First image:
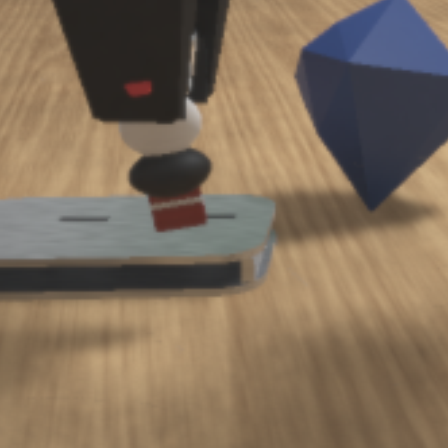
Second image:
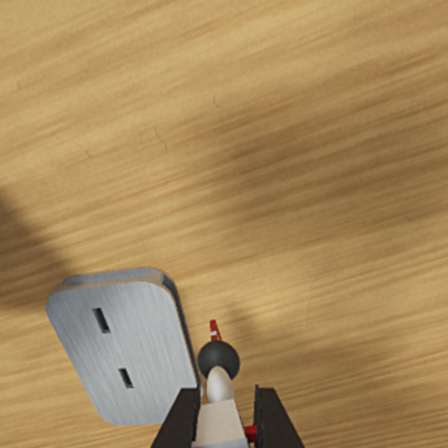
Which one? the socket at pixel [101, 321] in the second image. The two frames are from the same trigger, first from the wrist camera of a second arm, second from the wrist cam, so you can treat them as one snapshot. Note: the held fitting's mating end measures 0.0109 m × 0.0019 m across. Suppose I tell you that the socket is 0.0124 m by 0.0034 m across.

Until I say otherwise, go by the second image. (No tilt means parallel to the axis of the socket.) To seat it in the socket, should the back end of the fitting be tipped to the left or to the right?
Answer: left

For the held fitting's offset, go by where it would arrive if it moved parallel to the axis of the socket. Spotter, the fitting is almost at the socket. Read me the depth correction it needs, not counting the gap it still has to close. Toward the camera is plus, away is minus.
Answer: -19 mm

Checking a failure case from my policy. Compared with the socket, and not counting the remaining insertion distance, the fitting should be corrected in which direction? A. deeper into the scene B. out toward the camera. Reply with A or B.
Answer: A

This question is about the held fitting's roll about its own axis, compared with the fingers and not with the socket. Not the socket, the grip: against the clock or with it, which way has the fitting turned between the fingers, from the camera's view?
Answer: against

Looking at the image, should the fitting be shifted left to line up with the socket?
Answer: Yes

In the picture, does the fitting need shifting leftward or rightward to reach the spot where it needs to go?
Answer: It needs shifting leftward.

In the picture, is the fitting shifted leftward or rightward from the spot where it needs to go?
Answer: It's shifted rightward.

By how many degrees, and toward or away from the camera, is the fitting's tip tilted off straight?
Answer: 5 degrees, toward the camera.

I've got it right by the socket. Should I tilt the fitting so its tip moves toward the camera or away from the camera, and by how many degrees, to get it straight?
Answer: Tip away from the camera, 5°

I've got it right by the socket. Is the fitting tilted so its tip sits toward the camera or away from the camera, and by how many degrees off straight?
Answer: Tip toward the camera, 5°
